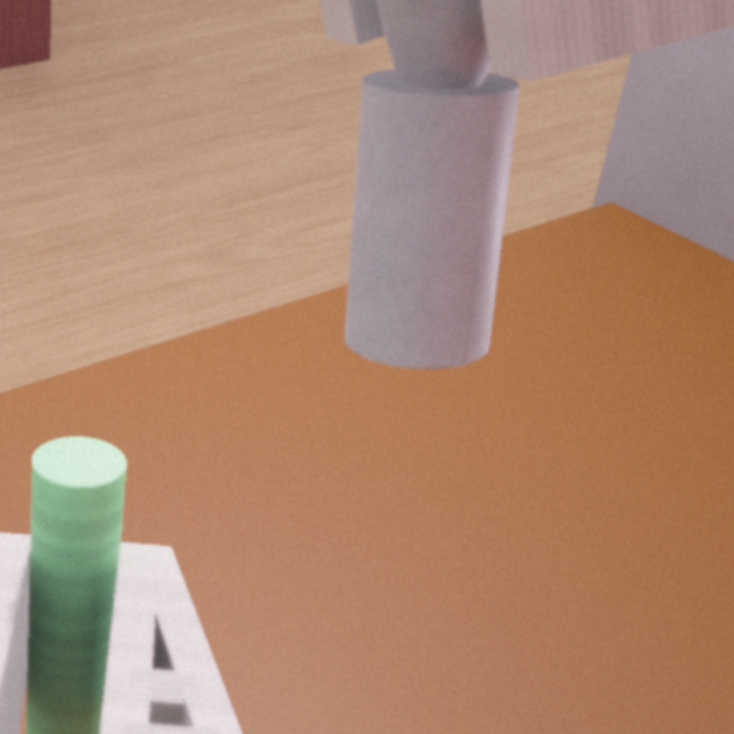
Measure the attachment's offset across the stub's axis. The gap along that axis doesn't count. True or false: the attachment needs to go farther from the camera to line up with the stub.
False
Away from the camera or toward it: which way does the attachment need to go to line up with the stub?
toward
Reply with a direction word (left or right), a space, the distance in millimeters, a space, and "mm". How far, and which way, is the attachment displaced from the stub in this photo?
right 23.1 mm
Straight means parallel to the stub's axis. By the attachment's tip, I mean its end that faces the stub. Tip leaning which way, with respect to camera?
Toward the camera.
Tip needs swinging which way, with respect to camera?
Away from the camera.
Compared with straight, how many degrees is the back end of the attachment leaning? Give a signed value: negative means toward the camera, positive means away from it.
+7°
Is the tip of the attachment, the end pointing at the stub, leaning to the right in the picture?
Yes
